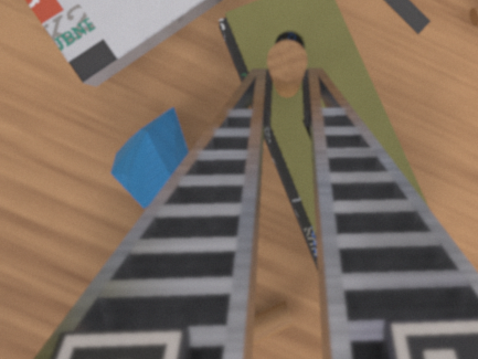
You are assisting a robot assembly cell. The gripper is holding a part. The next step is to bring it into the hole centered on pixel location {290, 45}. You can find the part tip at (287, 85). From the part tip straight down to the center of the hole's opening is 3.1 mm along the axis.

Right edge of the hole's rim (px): (305, 46)
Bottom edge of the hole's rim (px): (290, 61)
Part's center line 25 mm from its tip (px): (287, 79)
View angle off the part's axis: 4°
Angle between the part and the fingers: 40°
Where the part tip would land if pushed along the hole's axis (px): (286, 85)

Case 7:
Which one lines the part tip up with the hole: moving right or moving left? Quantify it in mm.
1.3 mm right

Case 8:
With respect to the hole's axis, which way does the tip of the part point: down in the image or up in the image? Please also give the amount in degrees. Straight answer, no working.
0°

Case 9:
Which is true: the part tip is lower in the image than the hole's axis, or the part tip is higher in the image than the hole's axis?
Lower

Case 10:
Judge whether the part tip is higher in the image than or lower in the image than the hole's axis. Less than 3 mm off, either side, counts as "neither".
Lower

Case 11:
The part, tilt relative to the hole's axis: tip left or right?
Right
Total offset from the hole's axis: 14.1 mm
